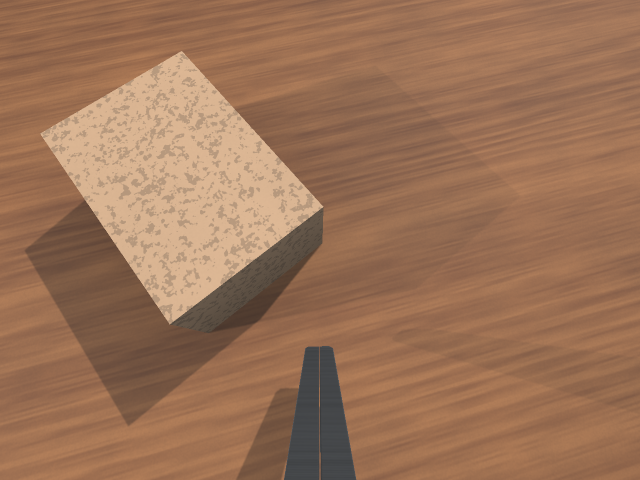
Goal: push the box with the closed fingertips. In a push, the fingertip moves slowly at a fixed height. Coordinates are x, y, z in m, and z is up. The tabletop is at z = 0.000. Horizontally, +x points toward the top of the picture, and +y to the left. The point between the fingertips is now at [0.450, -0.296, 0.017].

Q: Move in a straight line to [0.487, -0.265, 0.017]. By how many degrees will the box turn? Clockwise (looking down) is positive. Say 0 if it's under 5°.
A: 0

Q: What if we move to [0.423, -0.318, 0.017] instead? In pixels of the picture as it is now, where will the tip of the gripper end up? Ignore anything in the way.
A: [383, 432]

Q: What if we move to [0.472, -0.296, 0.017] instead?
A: [319, 289]

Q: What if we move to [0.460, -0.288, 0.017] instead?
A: [297, 320]

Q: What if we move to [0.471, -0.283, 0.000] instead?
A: [287, 298]
